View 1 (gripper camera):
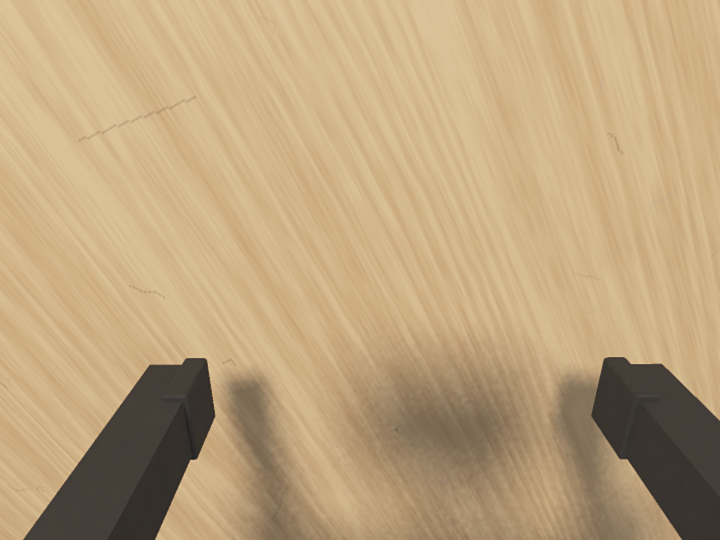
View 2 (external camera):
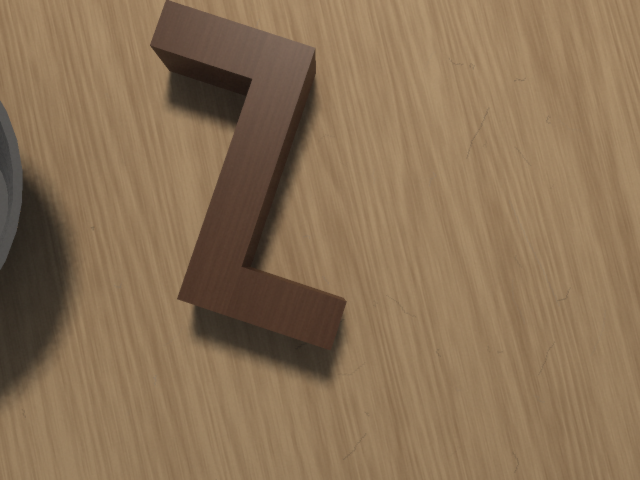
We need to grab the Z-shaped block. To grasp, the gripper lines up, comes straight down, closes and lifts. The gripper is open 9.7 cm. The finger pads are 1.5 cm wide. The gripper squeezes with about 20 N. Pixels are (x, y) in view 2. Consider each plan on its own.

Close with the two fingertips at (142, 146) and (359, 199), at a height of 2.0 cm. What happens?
It's held firmly, and lifts cleanly.

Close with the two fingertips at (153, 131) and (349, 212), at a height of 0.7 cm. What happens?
It's held firmly, and lifts cleanly.

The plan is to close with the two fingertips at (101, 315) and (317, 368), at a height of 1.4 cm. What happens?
The fingers miss it, and close on air.
